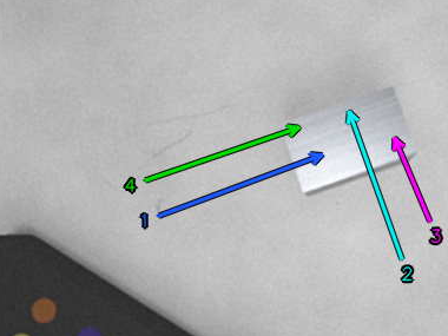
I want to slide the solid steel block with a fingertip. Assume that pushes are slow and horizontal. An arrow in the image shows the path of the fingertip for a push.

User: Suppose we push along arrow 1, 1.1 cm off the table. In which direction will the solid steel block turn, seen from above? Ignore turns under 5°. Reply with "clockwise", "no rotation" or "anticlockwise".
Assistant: no rotation

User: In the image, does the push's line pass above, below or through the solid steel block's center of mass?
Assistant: Through it

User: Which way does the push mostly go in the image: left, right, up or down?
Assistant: right

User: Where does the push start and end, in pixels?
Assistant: From (159, 215) to (321, 155)
